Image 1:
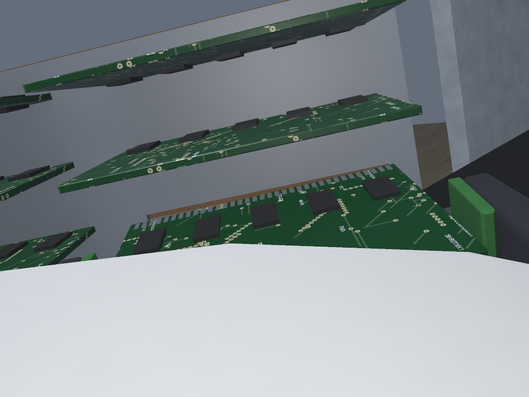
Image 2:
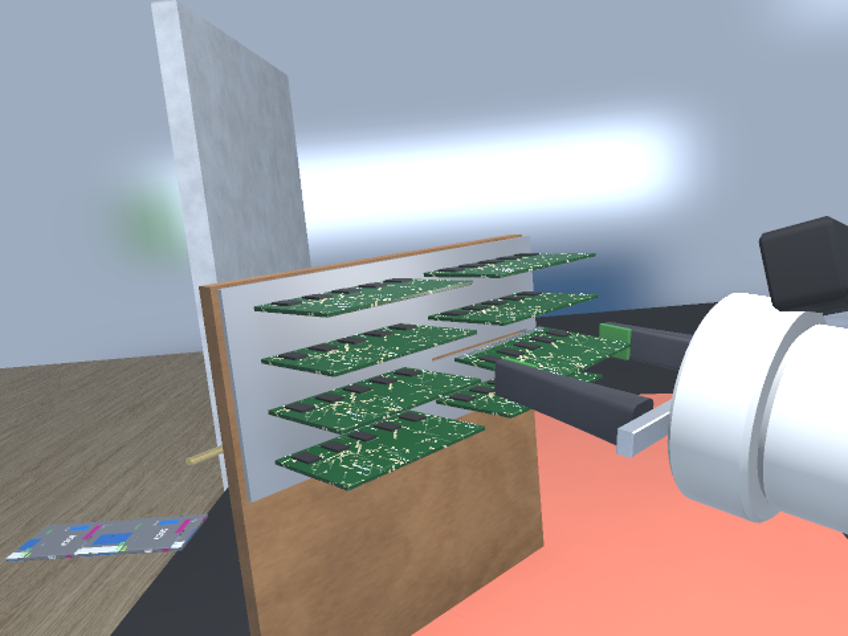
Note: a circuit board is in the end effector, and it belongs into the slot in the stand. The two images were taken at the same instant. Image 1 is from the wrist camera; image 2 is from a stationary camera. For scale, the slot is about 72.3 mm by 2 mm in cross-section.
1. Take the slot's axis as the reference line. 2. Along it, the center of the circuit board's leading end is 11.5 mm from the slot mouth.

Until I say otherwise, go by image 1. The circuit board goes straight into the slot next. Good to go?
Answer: Not yet. Tilt the circuit board's rear end 6° left and 6° toward the top of the picture, pivoting on its leading end. Shift the circuit board 1.9 mm toward the bottom of the picture. Then guide it straight in.
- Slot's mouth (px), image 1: (265, 193)
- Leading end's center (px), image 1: (262, 197)
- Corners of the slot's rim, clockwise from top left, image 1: (149, 214), (384, 164), (386, 171), (151, 220)
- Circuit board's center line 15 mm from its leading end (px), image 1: (265, 218)
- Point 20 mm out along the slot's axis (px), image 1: (262, 212)
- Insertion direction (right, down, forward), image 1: [0.04, -0.26, 0.97]
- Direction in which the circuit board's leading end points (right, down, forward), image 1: [-0.06, -0.35, 0.94]
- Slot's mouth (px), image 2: (482, 344)
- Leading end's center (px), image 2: (500, 342)
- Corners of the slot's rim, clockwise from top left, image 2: (433, 357), (525, 328), (525, 332), (433, 362)
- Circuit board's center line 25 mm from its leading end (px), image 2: (544, 351)
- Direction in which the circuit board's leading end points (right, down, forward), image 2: [-0.75, -0.15, 0.64]
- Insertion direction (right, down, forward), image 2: [-0.70, -0.05, 0.72]
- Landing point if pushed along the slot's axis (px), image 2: (482, 340)
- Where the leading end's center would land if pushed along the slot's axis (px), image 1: (263, 186)

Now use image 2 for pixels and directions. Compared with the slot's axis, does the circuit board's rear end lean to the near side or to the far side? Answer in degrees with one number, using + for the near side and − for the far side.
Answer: -6

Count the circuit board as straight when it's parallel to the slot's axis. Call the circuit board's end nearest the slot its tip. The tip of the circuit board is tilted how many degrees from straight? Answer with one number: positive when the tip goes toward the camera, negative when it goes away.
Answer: +6°

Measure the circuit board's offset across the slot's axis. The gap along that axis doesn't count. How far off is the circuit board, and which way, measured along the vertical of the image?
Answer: 1.8 mm toward the top

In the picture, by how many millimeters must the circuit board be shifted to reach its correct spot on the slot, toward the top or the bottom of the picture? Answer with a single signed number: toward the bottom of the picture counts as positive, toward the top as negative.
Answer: +1.8 mm
